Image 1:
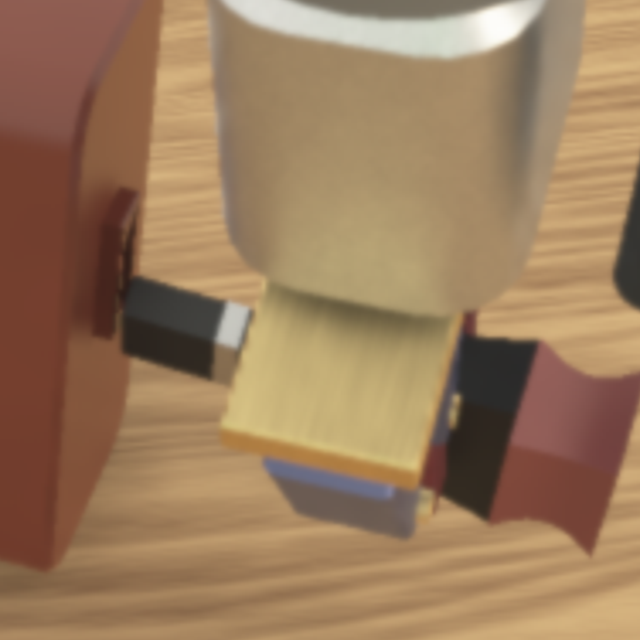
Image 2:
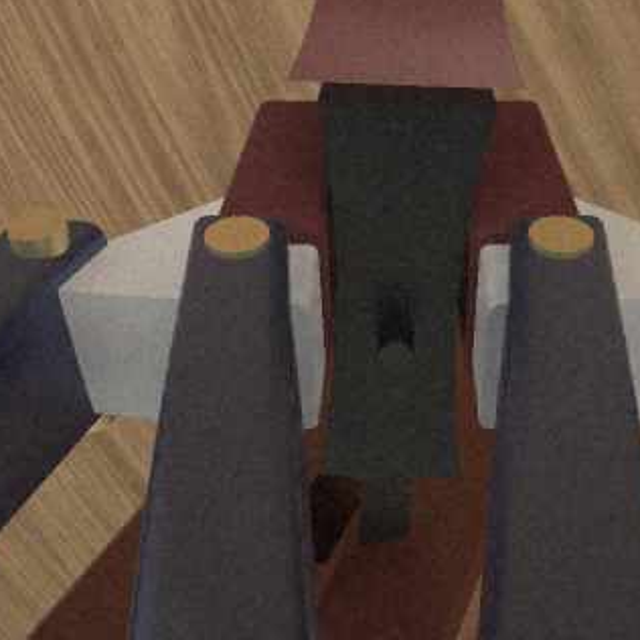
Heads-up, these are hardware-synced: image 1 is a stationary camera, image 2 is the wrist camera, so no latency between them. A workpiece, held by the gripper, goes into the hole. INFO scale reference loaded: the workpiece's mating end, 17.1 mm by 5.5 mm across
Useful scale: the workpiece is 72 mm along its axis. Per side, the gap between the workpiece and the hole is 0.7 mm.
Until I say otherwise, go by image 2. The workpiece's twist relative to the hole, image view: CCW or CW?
CCW
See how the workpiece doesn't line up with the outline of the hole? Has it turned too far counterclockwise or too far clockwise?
counterclockwise
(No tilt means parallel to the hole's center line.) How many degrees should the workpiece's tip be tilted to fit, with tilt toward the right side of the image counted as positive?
1.8°
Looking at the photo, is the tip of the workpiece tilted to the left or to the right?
To the left.
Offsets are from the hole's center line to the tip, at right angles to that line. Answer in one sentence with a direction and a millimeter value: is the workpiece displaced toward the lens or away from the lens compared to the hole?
It is displaced 1.1 mm away from the lens.
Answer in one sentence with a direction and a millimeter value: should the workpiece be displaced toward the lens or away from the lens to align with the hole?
It should be displaced 1.1 mm toward the lens.
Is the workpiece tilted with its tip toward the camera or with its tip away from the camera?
It's tilted 2.9° with its tip toward the camera.
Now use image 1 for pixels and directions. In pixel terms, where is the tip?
(126, 318)
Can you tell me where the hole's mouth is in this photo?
(127, 266)
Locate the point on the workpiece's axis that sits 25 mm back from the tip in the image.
(293, 368)
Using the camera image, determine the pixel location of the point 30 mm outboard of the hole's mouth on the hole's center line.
(328, 315)
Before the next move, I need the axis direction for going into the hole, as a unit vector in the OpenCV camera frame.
[-0.91, -0.22, 0.35]
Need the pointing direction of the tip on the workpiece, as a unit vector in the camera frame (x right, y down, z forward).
[-0.91, -0.27, 0.31]
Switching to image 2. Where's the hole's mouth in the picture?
(321, 516)
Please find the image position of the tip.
(384, 498)
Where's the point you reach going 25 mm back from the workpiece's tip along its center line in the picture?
(392, 338)
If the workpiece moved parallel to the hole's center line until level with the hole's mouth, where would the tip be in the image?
(384, 508)
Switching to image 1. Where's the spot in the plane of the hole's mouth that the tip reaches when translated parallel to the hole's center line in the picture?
(112, 315)
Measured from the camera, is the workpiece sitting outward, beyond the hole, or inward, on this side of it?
Inward
